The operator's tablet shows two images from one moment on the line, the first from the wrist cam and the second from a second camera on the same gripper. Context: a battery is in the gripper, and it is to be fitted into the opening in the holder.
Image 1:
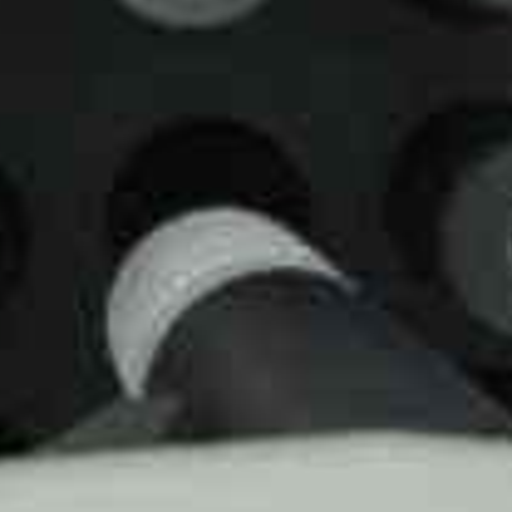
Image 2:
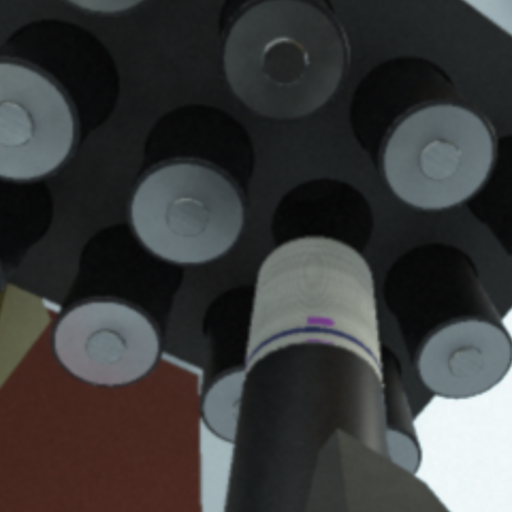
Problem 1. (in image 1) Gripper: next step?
Swing the battery's rear end 8 degrees left, pivoting on its tip. Shift the battery 5 mm up in the image. Then guide it straight in.
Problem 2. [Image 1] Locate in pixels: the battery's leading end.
(219, 318)
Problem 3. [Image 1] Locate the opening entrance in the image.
(209, 219)
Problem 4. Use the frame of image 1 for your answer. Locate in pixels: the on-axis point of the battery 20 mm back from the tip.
(259, 373)
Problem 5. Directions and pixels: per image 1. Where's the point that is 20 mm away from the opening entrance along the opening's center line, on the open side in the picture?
(213, 247)
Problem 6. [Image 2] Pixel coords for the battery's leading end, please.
(315, 284)
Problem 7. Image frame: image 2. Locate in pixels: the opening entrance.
(322, 225)
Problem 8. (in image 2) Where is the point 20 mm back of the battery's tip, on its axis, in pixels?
(313, 360)
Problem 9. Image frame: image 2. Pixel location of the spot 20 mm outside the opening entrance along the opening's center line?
(332, 269)
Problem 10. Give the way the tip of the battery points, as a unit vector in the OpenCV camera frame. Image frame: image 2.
[0.01, -0.51, 0.86]
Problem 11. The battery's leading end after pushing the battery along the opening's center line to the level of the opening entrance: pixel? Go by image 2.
(303, 215)
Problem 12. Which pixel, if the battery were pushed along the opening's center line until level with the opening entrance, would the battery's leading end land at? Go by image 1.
(211, 263)
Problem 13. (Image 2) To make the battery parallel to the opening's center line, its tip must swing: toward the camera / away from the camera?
Away
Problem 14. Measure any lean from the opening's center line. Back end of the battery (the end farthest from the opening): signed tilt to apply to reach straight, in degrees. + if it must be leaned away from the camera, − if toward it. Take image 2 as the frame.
-4°
